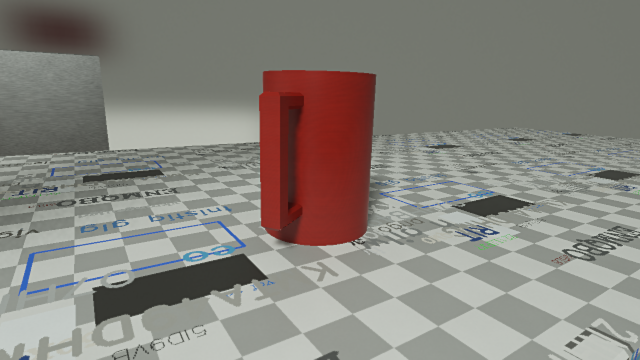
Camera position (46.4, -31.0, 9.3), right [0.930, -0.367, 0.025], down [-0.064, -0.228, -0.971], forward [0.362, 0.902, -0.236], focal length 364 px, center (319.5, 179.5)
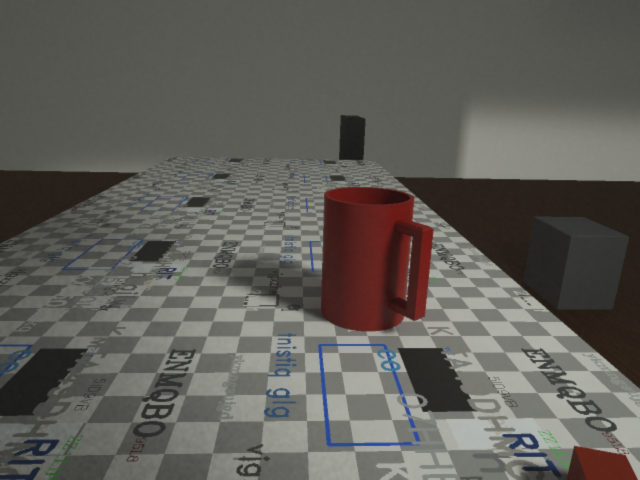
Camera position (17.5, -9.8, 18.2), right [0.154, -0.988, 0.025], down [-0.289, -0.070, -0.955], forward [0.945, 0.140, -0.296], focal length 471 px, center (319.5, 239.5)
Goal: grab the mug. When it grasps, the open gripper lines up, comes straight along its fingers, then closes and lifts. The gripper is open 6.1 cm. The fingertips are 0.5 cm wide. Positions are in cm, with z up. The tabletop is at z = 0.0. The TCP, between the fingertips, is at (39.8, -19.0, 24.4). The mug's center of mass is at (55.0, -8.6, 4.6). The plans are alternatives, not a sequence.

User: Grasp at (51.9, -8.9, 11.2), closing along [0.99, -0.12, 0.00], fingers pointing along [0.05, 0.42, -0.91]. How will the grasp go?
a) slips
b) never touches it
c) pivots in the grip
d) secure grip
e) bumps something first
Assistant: b

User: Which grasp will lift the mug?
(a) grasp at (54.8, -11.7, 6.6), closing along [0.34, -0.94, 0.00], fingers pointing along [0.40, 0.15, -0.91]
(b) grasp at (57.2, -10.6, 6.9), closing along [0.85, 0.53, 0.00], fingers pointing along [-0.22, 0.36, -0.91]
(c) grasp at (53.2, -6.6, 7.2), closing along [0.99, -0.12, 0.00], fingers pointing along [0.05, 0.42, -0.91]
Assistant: (c)

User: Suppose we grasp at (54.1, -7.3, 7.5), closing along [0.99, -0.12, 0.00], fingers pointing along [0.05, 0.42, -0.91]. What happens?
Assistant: It's held firmly, and lifts cleanly.

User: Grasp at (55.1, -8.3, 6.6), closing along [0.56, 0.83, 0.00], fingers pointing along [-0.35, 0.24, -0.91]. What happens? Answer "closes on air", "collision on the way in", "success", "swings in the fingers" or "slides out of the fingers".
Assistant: collision on the way in

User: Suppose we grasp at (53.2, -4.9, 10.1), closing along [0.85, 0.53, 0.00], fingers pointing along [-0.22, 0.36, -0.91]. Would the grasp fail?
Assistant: Yes.
